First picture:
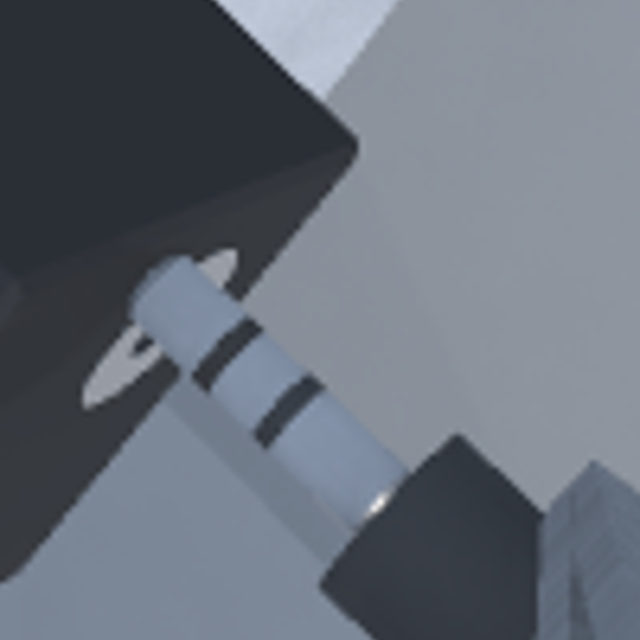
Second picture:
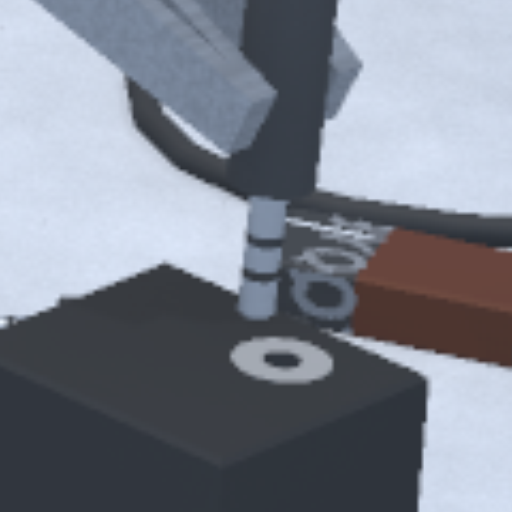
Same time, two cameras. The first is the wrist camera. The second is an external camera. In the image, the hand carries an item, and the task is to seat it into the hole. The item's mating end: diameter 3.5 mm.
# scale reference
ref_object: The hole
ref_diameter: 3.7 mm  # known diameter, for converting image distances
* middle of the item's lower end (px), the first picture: (150, 278)
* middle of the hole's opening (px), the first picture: (160, 326)
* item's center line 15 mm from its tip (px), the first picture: (407, 527)
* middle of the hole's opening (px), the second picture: (282, 360)
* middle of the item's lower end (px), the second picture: (255, 314)
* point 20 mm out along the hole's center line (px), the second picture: (298, 163)
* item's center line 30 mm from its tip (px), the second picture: (288, 24)
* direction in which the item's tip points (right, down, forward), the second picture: [-0.07, 0.94, 0.33]
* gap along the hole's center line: 0.2 mm
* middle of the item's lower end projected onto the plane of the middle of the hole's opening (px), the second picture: (255, 316)
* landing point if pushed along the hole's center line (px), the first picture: (147, 275)

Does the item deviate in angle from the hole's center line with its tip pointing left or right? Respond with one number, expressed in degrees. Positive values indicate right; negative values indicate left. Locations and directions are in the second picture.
-2

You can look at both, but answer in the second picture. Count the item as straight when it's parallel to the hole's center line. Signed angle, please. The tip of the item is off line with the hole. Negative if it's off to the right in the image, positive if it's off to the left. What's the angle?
2°

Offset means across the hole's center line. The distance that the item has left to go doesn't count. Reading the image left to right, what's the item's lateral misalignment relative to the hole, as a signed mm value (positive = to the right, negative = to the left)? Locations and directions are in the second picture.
-2.8 mm

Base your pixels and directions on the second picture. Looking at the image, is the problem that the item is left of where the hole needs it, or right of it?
It's left of it.

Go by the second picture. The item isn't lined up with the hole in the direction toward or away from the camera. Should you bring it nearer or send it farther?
Nearer

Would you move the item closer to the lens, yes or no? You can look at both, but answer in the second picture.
Yes

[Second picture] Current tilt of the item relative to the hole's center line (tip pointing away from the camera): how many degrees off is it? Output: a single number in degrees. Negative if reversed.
1

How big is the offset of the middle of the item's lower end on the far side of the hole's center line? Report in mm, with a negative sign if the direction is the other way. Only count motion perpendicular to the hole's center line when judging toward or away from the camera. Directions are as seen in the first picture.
-9.6
